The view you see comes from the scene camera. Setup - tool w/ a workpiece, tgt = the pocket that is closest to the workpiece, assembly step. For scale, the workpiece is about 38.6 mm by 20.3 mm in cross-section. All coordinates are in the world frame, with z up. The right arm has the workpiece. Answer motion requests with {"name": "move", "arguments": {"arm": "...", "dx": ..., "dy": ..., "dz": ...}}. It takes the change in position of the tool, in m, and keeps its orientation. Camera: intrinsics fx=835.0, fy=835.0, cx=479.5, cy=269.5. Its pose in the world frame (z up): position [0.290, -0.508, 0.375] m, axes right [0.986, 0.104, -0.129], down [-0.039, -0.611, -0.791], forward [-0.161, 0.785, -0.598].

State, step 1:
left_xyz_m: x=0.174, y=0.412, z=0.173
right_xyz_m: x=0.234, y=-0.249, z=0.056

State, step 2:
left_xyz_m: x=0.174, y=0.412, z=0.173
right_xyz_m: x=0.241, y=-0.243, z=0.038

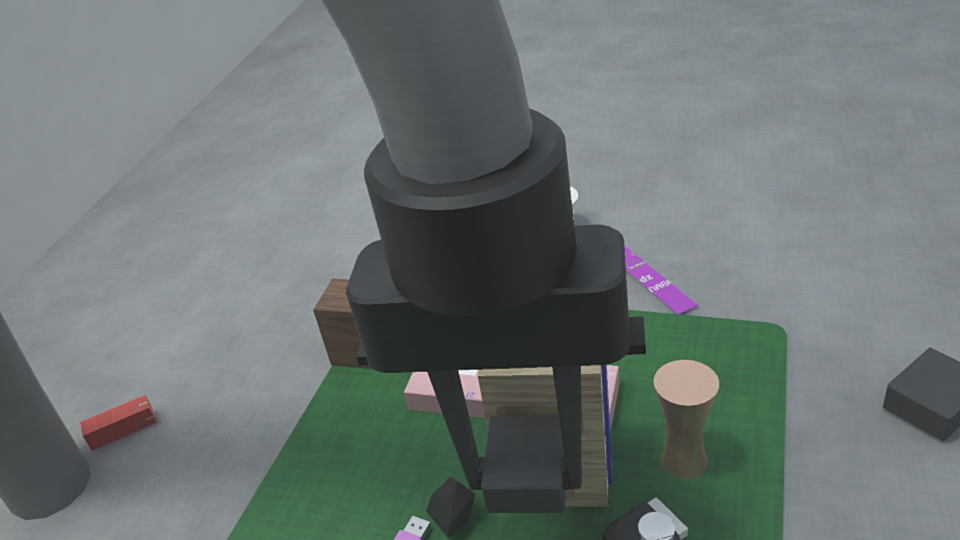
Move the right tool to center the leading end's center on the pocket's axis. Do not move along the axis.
{"name": "move", "arguments": {"arm": "right", "dx": 0.006, "dy": 0.000, "dz": 0.000}}
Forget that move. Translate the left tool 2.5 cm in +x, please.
{"name": "move", "arguments": {"arm": "left", "dx": 0.025, "dy": 0.000, "dz": 0.000}}
